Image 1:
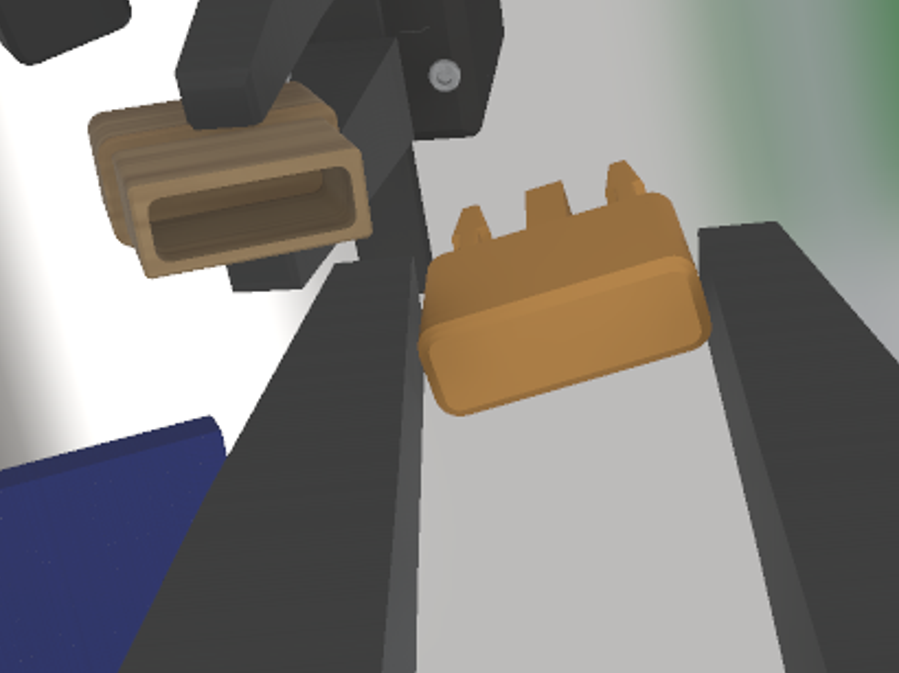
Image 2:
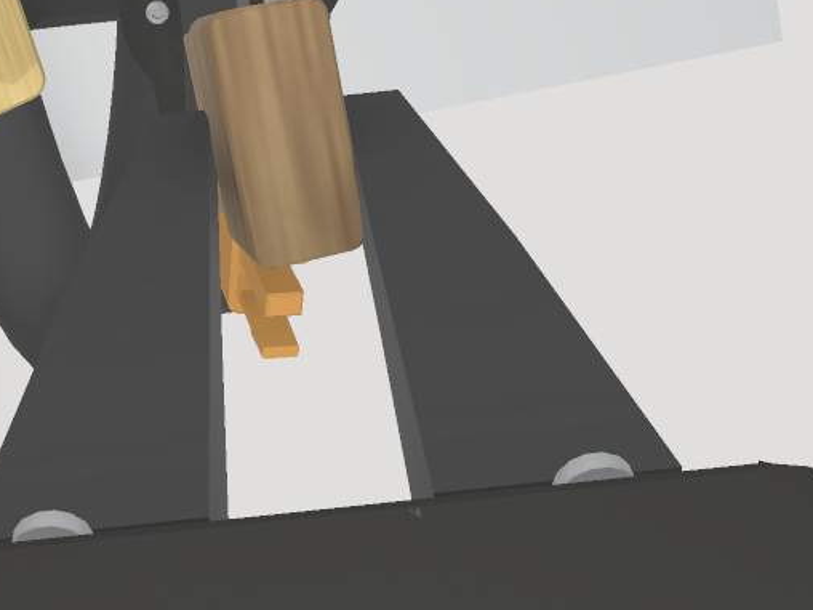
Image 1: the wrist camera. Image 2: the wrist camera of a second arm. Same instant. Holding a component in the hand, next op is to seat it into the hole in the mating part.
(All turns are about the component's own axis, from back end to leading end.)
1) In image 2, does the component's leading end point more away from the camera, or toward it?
Toward
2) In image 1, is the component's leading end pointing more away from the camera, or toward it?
Away
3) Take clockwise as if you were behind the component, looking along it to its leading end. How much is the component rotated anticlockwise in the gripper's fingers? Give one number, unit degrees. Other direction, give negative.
11.7
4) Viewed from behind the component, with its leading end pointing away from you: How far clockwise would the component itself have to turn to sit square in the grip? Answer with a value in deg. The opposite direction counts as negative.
11.7
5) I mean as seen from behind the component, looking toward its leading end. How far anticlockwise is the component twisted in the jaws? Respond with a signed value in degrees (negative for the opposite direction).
11.7
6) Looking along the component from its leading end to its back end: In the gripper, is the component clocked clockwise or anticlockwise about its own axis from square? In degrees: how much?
Clockwise, 11.7°
